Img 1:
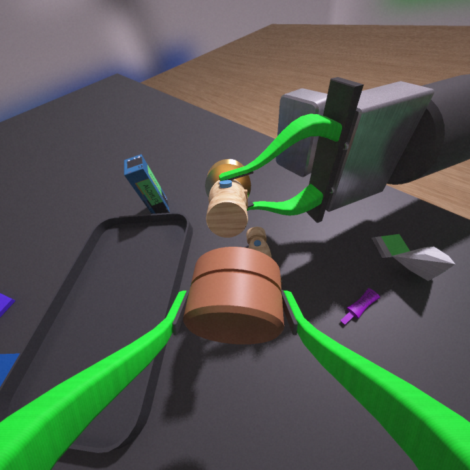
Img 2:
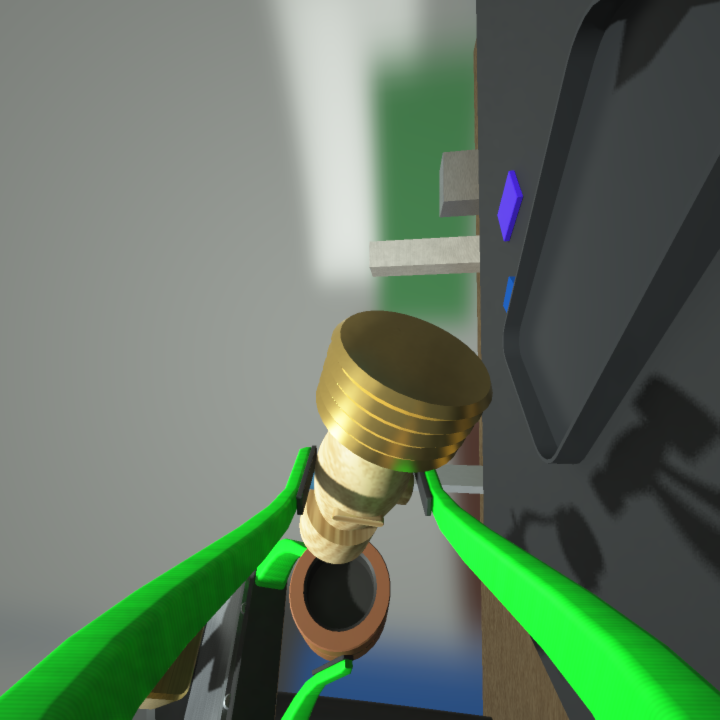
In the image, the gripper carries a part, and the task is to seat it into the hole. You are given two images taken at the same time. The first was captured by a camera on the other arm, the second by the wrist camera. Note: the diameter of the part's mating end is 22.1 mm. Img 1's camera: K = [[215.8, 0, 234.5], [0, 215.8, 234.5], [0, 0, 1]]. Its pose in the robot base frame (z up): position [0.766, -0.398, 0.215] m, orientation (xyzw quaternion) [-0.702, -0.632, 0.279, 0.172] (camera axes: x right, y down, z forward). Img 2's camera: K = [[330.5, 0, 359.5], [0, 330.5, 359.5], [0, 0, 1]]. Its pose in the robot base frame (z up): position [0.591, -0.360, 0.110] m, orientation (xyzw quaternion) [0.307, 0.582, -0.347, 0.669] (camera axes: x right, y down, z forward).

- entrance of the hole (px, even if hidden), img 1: [237, 272]
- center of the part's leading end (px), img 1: [227, 220]
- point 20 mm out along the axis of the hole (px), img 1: [239, 237]
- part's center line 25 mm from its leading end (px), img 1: [227, 201]
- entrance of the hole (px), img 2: [340, 584]
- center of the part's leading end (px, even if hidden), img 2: [334, 526]
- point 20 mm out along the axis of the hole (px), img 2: [337, 565]
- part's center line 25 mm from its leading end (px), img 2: [356, 479]
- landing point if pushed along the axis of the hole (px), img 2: [339, 561]
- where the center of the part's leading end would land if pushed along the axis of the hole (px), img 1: [220, 271]
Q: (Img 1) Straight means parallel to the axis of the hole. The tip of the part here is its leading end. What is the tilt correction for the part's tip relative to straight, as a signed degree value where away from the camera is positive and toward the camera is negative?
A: +17°
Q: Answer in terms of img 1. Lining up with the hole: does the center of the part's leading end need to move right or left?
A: right
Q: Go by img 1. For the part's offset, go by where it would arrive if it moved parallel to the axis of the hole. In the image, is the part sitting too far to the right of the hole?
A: No
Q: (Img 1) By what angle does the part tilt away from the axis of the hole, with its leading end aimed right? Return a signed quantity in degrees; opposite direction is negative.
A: 4
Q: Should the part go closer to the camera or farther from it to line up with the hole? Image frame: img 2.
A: Closer
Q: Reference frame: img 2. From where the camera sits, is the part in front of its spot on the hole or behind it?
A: behind
